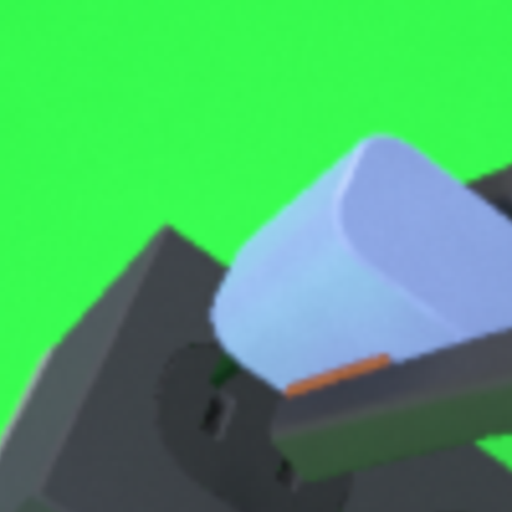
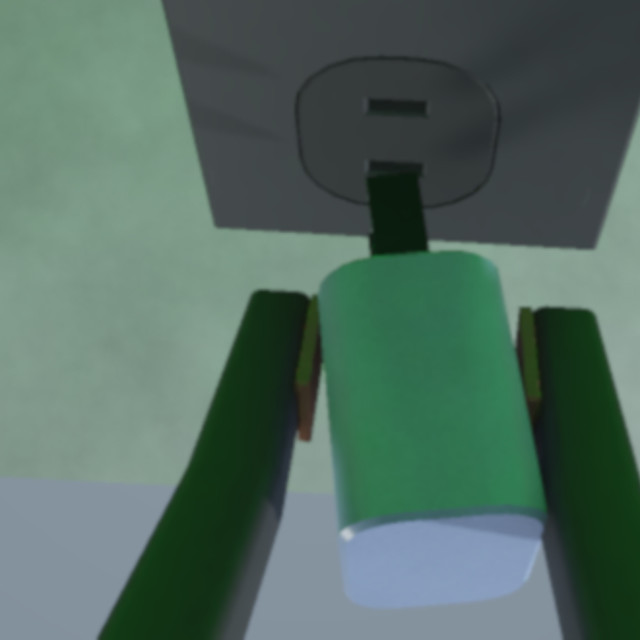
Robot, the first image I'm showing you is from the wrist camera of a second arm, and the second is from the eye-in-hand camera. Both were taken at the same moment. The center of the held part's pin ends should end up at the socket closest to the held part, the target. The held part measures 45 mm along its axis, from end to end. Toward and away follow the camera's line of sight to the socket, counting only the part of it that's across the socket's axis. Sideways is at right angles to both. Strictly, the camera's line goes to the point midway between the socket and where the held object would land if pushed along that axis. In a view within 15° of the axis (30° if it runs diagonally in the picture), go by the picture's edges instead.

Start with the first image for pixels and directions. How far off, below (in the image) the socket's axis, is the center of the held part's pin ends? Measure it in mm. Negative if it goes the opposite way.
-4.2
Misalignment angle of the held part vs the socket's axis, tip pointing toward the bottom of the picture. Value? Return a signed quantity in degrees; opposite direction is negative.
-4
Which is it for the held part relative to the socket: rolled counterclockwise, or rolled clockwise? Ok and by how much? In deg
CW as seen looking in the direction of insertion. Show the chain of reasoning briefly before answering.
Across its tip, its midline runs from (215, 365) to (300, 424)
Matched to the socket, that would run from (215, 365) to (300, 425)
So it's rolled about 1° counterclockwise
Answer: counterclockwise, 1 deg
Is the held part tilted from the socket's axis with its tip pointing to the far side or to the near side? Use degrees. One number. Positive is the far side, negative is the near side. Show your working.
If it were straight, the held part would be seen about 47° from end-on
It's seen about 39° from end-on
Its tail end leans 47 - 39 = 8° to the near side, so its tip points to the far side
Answer: 8
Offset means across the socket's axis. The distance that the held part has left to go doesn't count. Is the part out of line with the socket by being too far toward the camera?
Yes
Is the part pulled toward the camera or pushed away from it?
pulled
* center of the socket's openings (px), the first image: (255, 439)
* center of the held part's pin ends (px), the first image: (258, 395)
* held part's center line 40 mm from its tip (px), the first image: (431, 267)
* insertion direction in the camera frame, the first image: [-0.61, 0.47, 0.64]
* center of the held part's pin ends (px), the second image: (391, 205)
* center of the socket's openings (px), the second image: (396, 139)
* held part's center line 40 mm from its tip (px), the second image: (434, 520)
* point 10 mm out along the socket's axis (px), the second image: (391, 205)
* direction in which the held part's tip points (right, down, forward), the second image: [-0.07, -0.80, 0.59]
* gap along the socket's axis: 7.1 mm
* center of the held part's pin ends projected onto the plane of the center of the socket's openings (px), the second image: (394, 159)
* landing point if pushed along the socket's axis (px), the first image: (230, 421)
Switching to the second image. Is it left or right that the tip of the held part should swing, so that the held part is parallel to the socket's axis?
right
